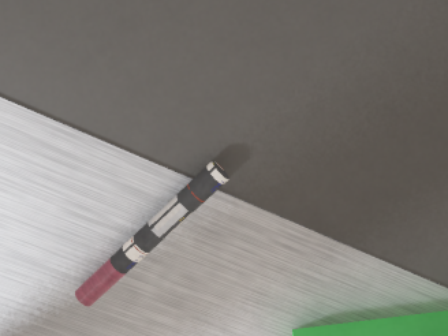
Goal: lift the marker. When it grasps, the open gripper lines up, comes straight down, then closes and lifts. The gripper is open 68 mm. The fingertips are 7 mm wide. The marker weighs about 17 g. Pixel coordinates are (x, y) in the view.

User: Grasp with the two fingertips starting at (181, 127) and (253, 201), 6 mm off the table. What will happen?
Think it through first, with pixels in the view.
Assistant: Way in: clear.
The fingers overlap it by 10 mm from their tips.
Width at the pads: 15 mm
Once gripped, the pads press on it head-on.
Weight: about 17 g
Center of mass: (146, 239), 70 mm horizontally from the middle of where it's gripped
The pads can hold that.
Answer: It's held firmly, and lifts cleanly.
